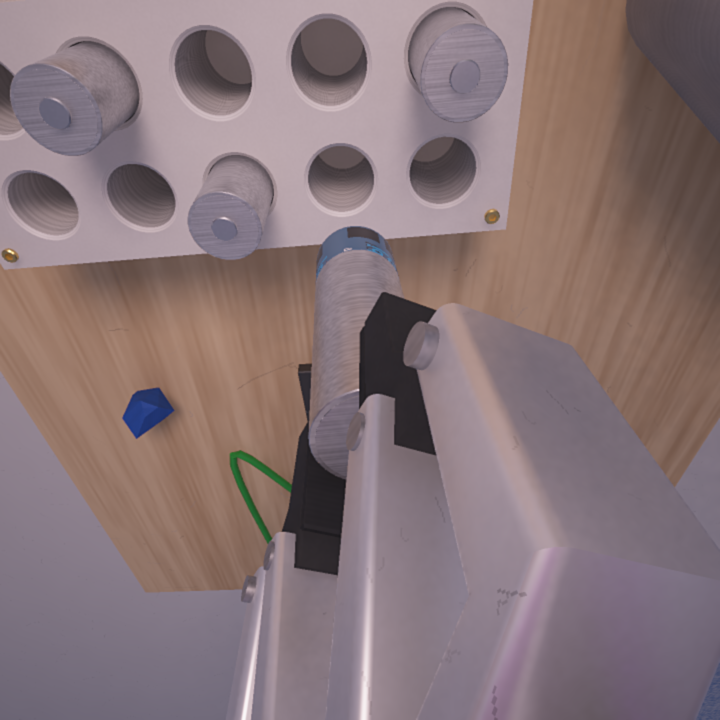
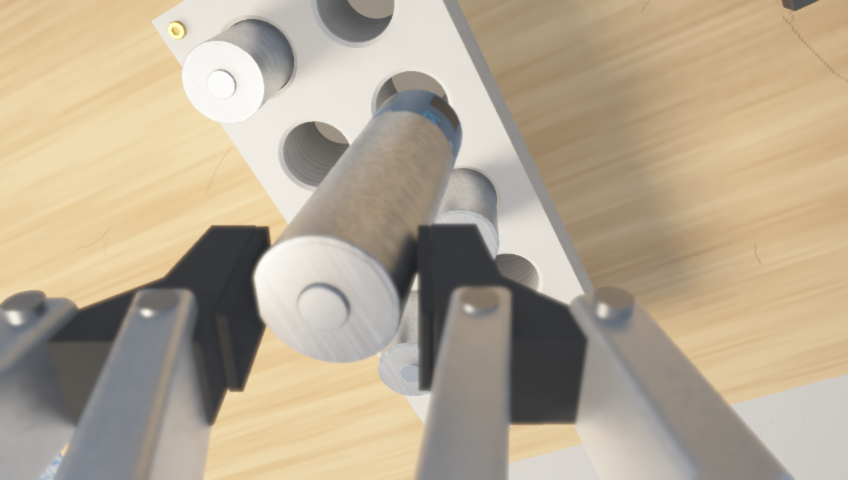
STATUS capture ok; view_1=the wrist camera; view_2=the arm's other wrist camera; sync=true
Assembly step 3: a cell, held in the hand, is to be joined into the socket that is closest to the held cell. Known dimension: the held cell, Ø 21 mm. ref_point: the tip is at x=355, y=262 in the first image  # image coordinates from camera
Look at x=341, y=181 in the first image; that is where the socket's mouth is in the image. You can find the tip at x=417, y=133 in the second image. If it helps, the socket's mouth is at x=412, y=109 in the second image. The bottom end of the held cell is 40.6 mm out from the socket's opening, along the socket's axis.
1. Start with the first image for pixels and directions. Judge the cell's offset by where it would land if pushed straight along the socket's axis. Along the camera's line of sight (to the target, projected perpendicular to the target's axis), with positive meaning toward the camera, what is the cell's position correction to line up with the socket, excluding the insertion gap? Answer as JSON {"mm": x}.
{"mm": 7}

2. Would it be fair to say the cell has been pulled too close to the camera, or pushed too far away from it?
pushed

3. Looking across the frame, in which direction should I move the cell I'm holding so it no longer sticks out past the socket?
To the left.

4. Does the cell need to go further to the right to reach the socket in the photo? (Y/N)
N

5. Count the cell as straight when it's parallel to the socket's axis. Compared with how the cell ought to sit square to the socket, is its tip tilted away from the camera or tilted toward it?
Away from the camera

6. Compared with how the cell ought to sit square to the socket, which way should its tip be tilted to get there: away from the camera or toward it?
Toward it

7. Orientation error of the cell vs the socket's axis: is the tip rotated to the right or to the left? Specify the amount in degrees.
left, 2 degrees
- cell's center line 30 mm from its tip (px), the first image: x=360, y=316
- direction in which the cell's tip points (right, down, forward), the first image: [-0.06, -0.57, 0.82]
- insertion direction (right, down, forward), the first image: [-0.02, -0.65, 0.76]
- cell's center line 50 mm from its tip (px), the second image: x=362, y=235
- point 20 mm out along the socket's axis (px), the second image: x=405, y=131
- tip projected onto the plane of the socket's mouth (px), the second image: x=428, y=87
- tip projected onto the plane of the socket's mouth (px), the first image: x=353, y=202

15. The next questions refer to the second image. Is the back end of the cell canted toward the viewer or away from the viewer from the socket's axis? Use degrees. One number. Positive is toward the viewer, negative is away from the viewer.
-2

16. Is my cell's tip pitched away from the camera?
No.
